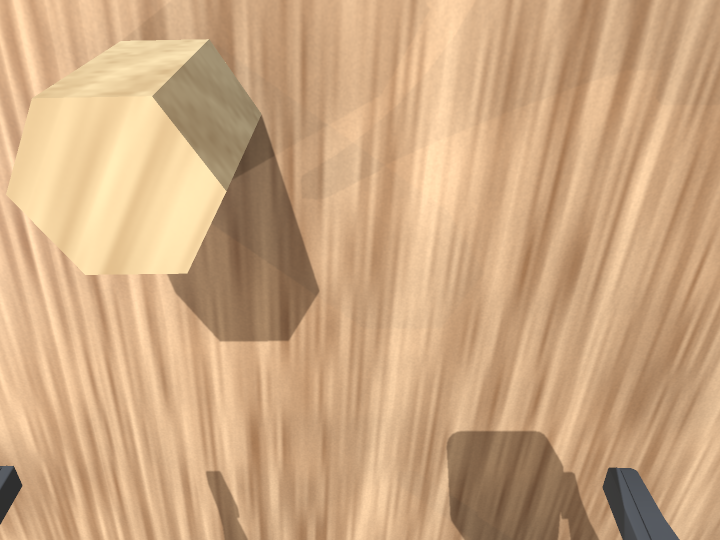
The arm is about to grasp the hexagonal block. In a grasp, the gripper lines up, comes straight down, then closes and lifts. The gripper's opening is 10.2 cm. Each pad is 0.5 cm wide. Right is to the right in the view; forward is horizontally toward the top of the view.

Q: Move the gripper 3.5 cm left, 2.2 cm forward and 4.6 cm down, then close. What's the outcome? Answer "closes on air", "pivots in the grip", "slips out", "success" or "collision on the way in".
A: closes on air

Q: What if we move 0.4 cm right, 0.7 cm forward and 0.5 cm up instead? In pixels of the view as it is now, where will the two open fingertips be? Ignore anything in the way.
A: (16, 469) and (649, 471)

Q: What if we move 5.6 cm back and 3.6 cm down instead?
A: (142, 505) and (517, 506)

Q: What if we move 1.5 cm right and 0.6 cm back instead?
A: (111, 495) and (682, 497)

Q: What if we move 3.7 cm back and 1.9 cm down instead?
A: (104, 517) and (544, 519)

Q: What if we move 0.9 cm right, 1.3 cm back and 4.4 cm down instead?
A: (154, 365) and (570, 365)
